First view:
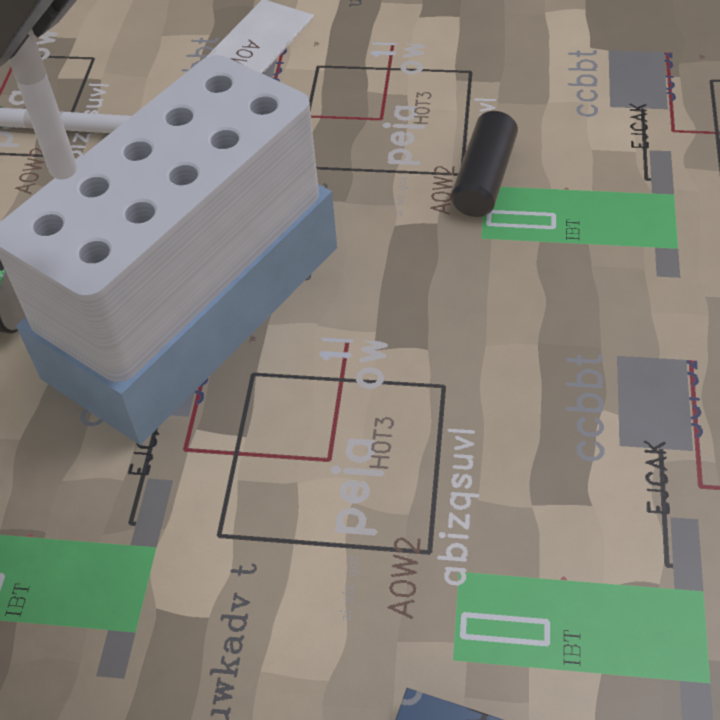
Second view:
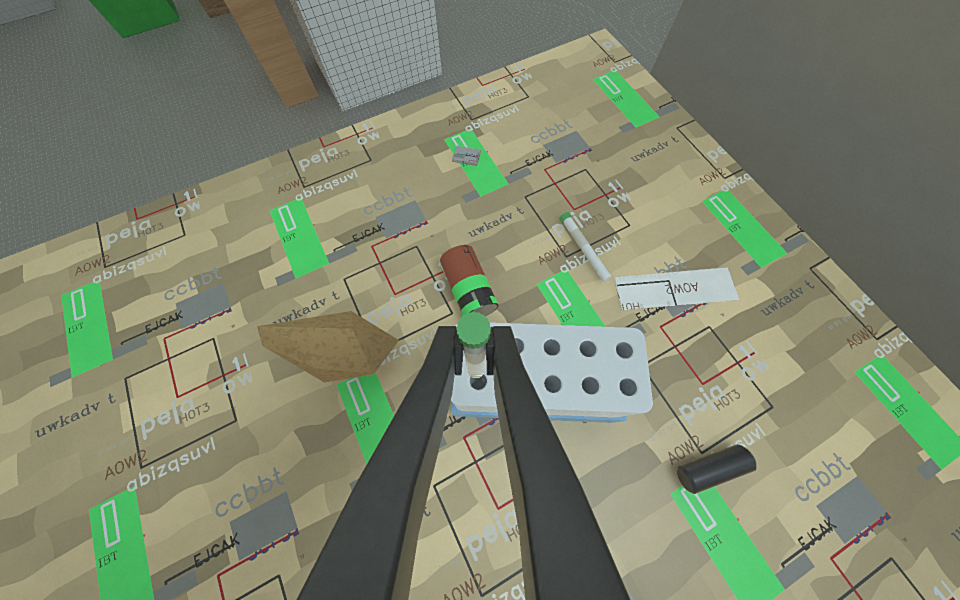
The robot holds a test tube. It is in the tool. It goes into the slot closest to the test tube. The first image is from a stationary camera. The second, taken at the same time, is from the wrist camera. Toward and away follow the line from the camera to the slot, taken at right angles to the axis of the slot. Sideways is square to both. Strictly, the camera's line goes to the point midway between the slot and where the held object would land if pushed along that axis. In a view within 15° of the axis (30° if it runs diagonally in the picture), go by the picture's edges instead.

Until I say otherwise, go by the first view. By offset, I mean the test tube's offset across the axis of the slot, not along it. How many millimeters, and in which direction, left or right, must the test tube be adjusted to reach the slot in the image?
1 mm, right
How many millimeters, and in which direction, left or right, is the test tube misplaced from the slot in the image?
1 mm, left
